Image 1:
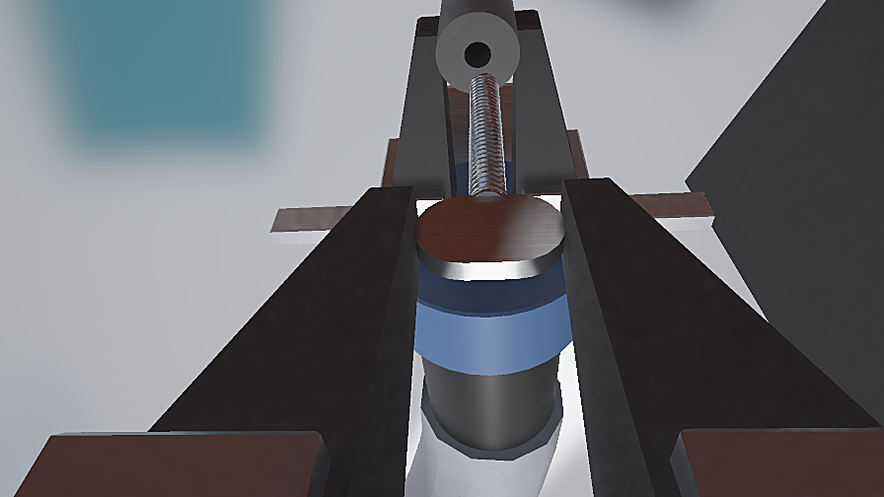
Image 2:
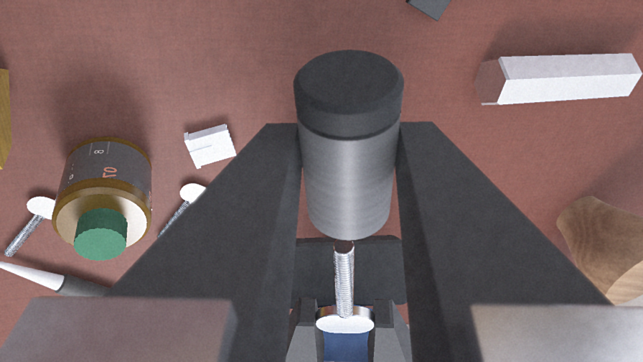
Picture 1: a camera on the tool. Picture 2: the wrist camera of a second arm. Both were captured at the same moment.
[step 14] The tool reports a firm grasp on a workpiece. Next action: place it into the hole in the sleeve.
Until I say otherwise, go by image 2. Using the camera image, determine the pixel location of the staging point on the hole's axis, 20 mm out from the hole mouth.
(348, 260)
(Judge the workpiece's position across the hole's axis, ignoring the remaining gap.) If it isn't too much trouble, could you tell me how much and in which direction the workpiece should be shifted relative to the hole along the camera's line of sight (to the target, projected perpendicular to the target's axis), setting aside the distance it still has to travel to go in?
1 mm toward the camera
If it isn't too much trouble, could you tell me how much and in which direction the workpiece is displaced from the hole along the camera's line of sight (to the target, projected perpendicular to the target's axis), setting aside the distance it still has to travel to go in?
1 mm away from the camera
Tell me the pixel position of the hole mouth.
(348, 206)
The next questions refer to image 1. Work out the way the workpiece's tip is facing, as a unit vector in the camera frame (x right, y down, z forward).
[0.04, -0.67, 0.74]
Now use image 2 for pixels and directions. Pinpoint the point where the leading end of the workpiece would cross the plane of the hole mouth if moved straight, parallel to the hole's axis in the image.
(343, 201)
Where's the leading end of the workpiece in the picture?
(343, 245)
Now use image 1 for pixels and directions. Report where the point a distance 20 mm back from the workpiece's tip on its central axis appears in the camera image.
(486, 148)
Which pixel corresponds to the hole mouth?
(477, 55)
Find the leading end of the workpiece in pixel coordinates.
(484, 85)
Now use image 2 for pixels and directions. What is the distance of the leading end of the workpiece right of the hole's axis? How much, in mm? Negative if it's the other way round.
-1
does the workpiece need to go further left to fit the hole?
no
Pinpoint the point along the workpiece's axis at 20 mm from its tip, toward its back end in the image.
(344, 288)
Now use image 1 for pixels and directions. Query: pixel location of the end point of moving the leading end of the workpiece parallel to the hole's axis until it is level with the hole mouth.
(482, 48)
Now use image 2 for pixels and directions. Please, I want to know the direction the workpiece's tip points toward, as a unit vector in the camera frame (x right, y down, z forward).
[-0.05, -0.68, -0.73]
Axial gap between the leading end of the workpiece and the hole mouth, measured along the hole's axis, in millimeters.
16 mm
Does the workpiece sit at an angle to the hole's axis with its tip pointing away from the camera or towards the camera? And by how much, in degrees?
0°
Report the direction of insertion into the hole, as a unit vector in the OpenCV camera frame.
[-0.05, -0.68, -0.73]
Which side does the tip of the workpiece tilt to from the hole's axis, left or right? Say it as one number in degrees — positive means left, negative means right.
0
